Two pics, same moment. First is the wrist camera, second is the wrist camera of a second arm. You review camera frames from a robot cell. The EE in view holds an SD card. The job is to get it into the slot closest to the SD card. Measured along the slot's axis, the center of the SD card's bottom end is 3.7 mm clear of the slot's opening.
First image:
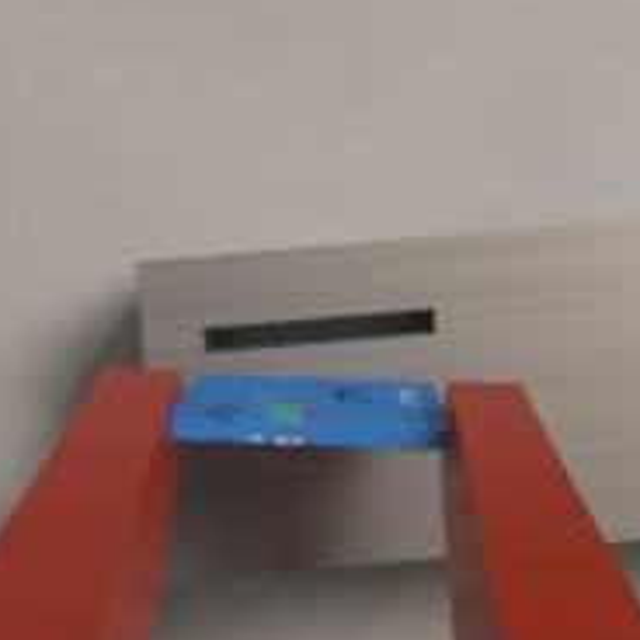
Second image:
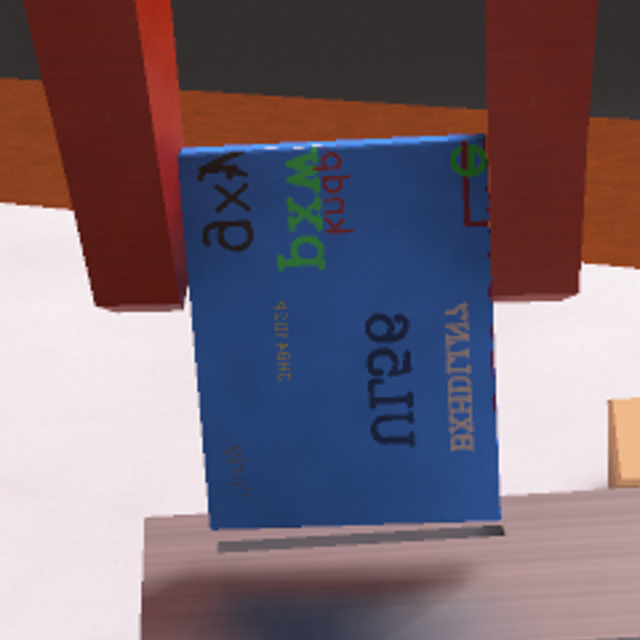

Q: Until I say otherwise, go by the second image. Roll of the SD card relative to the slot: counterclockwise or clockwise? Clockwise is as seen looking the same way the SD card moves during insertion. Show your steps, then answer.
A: Across its leading end, its midline runs from x=211, y=526 to x=500, y=516
Matched to the slot, that would run from x=210, y=533 to x=499, y=509
So it's rolled about 7° clockwise
=> clockwise
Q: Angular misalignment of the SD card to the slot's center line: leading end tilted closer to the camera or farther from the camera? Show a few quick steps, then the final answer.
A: Leading end at x=355, y=521
30 mm back along its center line: x=333, y=168
If it were straight, that would be at x=340, y=163
The difference has a component of 4.3 px closer to the camera
At about 2.5 px/mm, that's 4.3 / 2.5 = 1.7 mm
Its rear end leans asin(1.7 / 30) = 3° that way, so its leading end points farther from the camera
=> farther
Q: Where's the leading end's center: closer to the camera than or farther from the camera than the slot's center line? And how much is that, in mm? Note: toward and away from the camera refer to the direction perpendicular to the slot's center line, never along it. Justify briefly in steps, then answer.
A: Leading end at x=355, y=521, slot at x=360, y=538
Gap along the axis ≈ 3.7 mm
Pushed straight in, it lands at x=357, y=563
Its miss has a component of 24.1 px closer to the camera
Scale that way ≈ 4.17 px/mm
Offset = 24.1 / 4.17 = 5.8 mm
=> 5.8 mm closer
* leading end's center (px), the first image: x=317, y=388
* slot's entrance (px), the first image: x=319, y=330
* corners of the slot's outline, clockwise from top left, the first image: x=201, y=328, x=434, y=308, x=436, y=333, x=204, y=353
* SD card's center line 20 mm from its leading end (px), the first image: x=313, y=414
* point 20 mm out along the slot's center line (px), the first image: x=319, y=338
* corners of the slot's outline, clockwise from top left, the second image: x=216, y=542, x=501, y=524, x=505, y=535, x=217, y=553
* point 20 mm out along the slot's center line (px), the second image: x=351, y=312
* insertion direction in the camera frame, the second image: [0.05, 0.95, 0.32]
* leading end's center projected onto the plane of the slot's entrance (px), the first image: x=317, y=385
